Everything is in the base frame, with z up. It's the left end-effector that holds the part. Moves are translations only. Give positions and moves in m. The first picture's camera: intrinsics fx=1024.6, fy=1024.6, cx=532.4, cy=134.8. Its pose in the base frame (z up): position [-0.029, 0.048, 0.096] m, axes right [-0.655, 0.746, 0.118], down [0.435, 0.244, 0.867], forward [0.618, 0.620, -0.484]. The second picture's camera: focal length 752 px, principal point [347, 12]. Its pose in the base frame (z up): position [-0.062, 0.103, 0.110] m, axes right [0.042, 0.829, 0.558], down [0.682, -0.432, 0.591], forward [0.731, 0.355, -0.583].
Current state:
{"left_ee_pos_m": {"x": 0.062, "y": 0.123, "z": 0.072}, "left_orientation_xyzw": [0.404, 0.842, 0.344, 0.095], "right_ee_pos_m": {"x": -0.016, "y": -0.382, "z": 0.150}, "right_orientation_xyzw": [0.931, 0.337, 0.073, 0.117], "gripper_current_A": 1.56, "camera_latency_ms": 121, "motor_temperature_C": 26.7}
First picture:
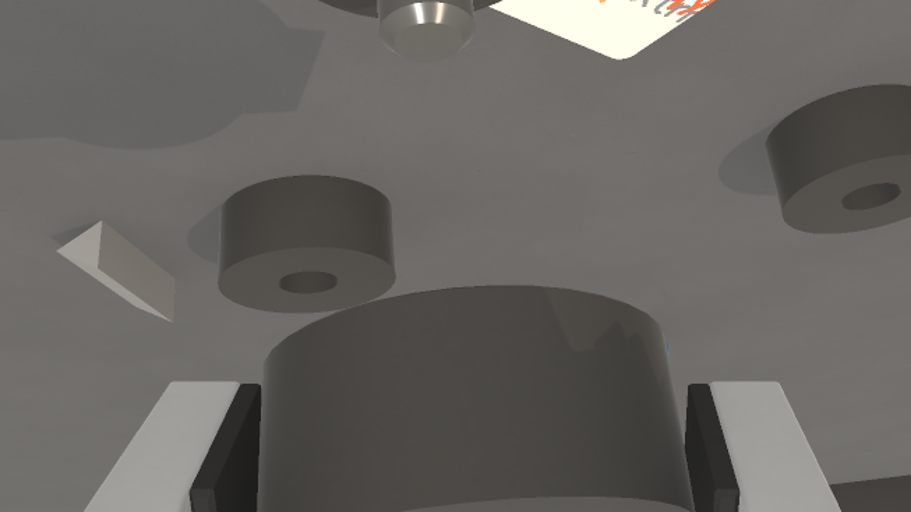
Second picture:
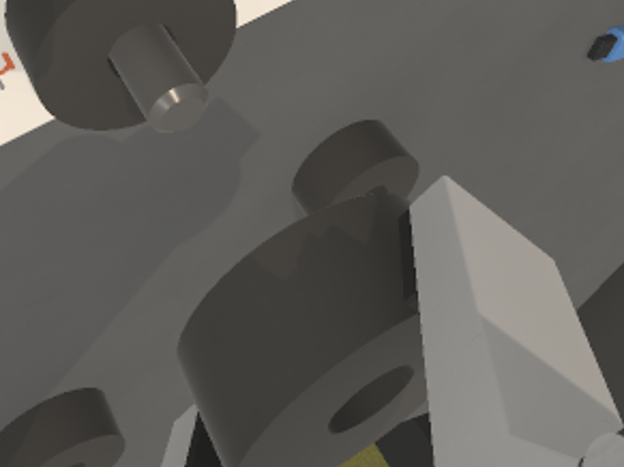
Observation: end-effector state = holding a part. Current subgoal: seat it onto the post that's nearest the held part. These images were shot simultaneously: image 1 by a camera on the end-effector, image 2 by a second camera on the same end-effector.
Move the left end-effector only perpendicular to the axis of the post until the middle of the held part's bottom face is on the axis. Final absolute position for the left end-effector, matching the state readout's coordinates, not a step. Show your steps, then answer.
Now at {"x": 0.062, "y": 0.123, "z": 0.072}
Move by {"x": 0.001, "y": -0.001, "z": 0.000}
x: 0.062 + 0.001 = 0.063
y: 0.123 - 0.001 = 0.122
z: 0.072 + 0.000 = 0.072
Answer: {"x": 0.063, "y": 0.122, "z": 0.072}
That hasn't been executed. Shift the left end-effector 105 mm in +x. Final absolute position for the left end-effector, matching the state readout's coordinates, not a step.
{"x": 0.167, "y": 0.123, "z": 0.072}
